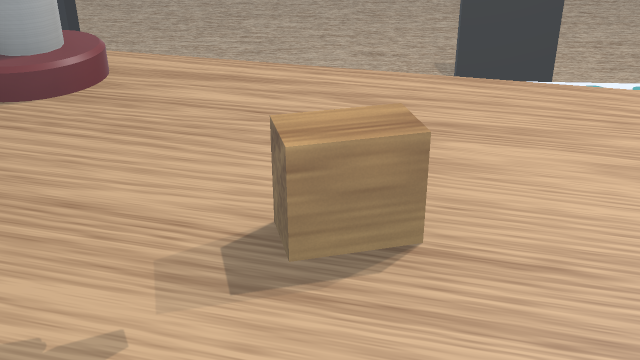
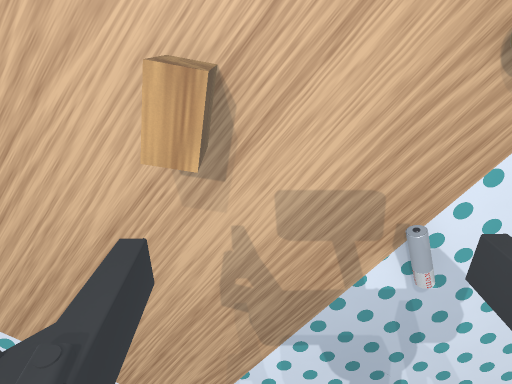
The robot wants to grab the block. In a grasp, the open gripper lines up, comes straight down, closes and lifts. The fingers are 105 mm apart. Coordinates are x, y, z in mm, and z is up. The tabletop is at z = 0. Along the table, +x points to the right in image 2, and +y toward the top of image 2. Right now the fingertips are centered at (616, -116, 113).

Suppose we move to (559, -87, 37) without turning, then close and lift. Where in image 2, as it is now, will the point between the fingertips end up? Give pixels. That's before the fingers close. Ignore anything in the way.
(176, 119)

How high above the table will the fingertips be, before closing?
37 mm

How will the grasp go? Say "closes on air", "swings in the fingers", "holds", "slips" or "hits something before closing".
holds
